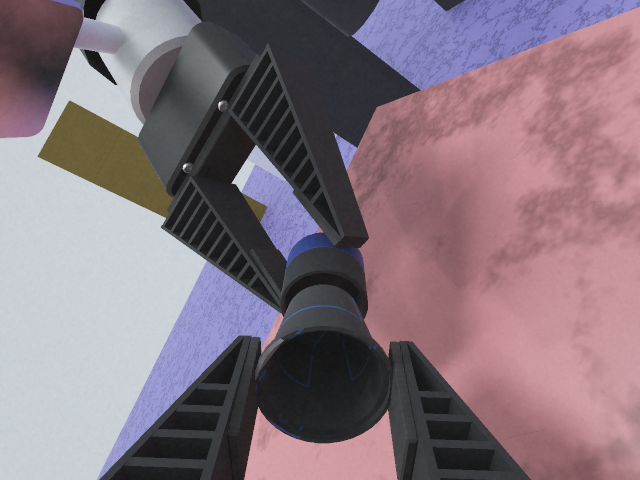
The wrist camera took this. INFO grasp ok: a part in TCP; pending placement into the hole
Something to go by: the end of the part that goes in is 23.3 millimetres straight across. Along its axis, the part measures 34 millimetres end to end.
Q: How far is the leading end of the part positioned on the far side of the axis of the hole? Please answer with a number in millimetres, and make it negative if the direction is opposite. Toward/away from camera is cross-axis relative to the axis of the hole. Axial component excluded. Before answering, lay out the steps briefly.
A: Leading end at [322, 317], hole at [323, 306]
Gap along the axis ≈ 9.7 mm
Pushed straight in, it lands at [323, 299]
Its miss has a component of 7.2 px closer to the camera
Scale that way ≈ 2.39 px/mm
Offset = 7.2 / 2.39 = 3.0 mm
Answer: -3.0

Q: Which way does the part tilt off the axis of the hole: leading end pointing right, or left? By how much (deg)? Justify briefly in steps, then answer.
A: Leading end at [322, 317]
30 mm back along its center line: [323, 376]
If it were straight, that would be at [320, 390]
The difference has a component of 3.0 px right
At about 3.9 px/mm, that's 3.0 / 3.9 = 0.8 mm
Its rear end leans asin(0.8 / 30) = 2° that way, so its leading end points left
Answer: Left, 2 degrees

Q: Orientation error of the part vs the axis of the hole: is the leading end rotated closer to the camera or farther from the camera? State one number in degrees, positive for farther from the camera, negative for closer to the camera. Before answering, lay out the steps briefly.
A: If it were straight, the part would be seen about 39° from end-on
It's seen about 30° from end-on
Its rear end leans 39 - 30 = 9° closer to the camera, so its leading end points farther from the camera
Answer: 9
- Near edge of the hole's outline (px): [325, 273]
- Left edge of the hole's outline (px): [284, 305]
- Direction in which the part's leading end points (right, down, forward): [0.00, -0.33, 0.94]
